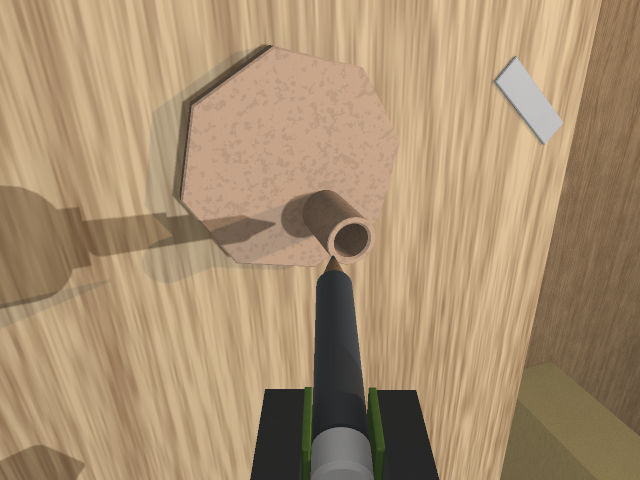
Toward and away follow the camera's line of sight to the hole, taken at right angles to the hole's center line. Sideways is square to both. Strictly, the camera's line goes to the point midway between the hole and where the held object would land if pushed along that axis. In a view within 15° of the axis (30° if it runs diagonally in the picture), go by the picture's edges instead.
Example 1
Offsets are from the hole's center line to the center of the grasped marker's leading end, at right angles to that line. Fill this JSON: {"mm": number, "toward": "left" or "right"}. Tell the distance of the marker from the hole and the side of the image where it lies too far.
{"mm": 9.7, "toward": "left"}

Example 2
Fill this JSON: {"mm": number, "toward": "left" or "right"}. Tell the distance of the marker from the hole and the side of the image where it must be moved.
{"mm": 9.7, "toward": "right"}

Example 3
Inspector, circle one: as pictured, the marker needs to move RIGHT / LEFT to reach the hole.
Right

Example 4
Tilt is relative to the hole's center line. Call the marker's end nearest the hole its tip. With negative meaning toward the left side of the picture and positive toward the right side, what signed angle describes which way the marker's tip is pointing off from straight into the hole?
+15°

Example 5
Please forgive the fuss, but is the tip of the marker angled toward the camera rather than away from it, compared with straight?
No

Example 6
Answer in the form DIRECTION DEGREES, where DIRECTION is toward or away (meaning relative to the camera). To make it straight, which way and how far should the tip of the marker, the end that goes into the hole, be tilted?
toward 13
